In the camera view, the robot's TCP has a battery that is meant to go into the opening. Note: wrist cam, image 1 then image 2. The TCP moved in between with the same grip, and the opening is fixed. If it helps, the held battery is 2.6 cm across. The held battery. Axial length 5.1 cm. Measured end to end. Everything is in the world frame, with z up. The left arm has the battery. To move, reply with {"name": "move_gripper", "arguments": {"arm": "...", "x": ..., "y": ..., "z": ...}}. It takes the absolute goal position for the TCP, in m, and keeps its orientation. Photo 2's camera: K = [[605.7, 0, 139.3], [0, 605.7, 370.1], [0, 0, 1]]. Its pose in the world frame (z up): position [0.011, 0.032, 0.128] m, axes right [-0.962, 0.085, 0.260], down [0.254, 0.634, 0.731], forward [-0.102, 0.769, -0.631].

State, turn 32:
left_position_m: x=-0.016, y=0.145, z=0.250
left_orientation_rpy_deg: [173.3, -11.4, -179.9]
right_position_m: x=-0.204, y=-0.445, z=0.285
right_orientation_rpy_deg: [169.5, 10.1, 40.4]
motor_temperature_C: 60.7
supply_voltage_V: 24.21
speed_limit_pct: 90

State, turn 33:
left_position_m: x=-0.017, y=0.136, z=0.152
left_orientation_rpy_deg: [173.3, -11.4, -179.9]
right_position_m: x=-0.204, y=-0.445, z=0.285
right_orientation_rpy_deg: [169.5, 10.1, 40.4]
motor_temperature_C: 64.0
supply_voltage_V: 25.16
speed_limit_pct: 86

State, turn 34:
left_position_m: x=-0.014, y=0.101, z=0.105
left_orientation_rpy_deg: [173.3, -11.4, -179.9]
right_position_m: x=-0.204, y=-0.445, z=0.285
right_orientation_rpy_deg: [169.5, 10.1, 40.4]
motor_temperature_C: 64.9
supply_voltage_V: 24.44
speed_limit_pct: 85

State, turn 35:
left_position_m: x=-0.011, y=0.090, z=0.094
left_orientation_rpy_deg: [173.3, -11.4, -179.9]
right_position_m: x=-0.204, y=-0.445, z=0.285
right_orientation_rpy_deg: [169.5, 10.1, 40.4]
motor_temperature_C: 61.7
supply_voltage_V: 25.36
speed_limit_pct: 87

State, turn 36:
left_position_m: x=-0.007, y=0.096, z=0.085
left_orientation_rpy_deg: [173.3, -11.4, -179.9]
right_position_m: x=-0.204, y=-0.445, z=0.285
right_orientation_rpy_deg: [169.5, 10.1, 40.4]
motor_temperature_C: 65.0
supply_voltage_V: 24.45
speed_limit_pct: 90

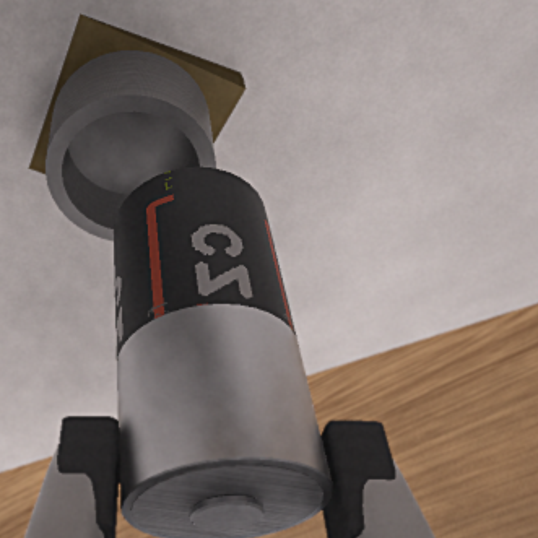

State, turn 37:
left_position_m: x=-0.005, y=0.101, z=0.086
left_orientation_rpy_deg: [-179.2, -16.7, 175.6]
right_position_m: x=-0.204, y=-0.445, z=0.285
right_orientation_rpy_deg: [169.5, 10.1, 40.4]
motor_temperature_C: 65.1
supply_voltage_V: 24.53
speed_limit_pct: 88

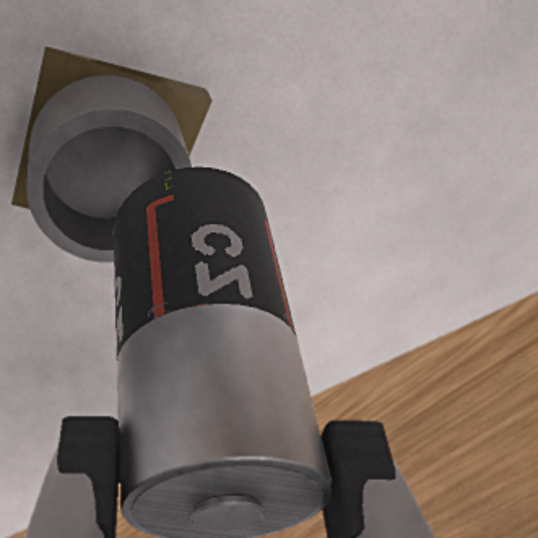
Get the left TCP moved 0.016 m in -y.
{"name": "move_gripper", "arguments": {"arm": "left", "x": -0.005, "y": 0.085, "z": 0.086}}

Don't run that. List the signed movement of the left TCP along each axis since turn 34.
x=0.009, y=0.000, z=-0.019
